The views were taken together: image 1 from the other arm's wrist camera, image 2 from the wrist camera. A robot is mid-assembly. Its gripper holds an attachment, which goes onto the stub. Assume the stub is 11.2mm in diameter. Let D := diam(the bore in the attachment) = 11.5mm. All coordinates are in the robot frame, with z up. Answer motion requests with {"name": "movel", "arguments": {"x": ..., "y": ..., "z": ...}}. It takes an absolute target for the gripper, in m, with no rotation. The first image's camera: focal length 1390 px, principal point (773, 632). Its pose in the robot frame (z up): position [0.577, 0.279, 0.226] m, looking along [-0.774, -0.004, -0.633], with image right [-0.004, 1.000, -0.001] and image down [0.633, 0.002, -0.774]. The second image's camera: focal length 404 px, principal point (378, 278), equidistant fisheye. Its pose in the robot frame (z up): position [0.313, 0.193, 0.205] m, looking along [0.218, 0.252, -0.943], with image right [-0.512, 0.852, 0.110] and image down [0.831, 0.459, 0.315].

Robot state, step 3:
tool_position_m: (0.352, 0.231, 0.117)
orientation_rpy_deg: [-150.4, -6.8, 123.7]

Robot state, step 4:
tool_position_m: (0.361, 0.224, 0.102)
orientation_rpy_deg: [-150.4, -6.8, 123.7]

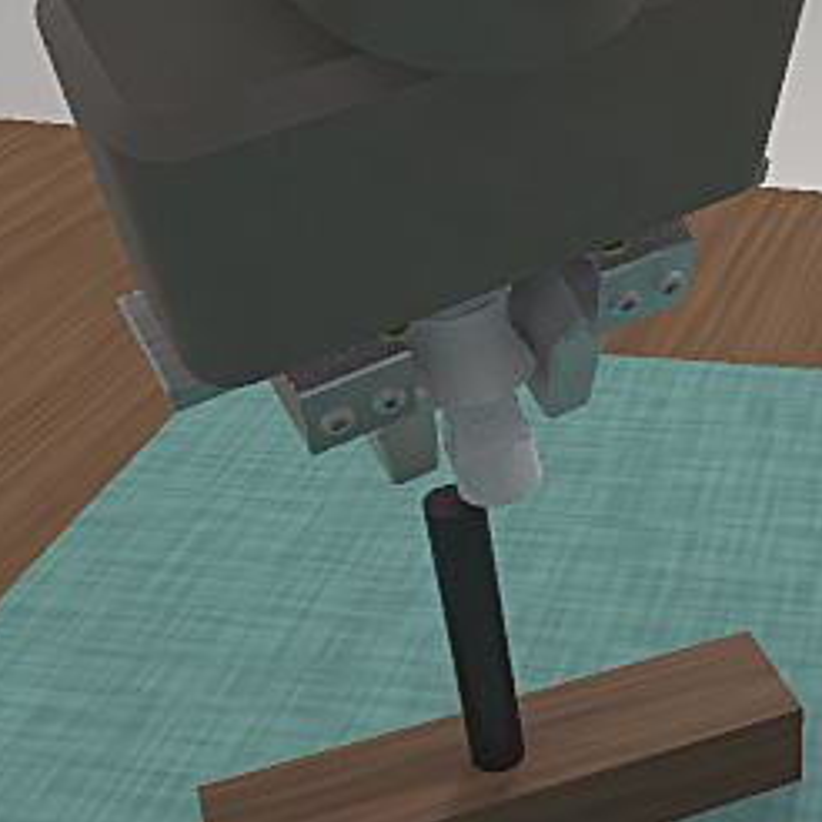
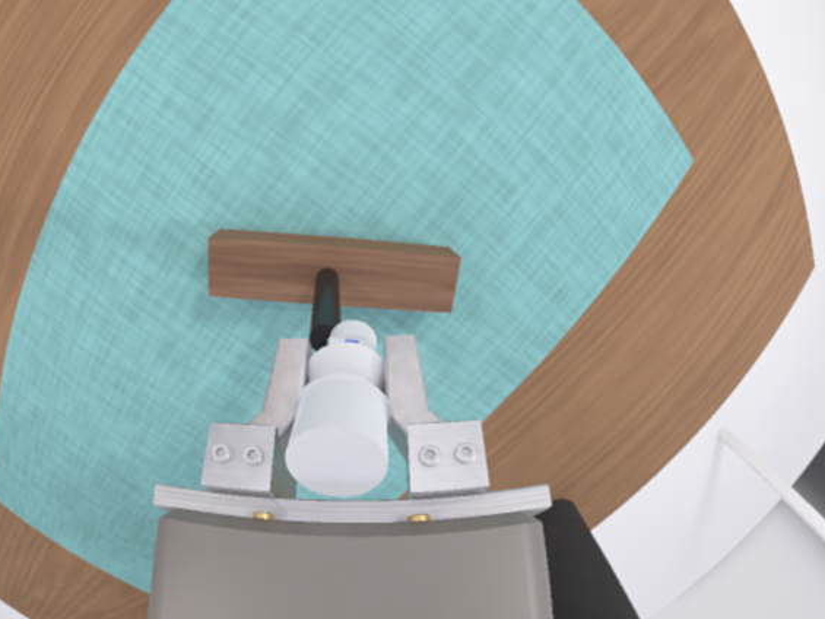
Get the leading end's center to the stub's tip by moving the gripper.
{"name": "movel", "arguments": {"x": 0.365, "y": 0.216, "z": 0.101}}

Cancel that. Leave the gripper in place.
{"name": "movel", "arguments": {"x": 0.361, "y": 0.224, "z": 0.102}}

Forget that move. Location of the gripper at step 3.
(0.352, 0.231, 0.117)
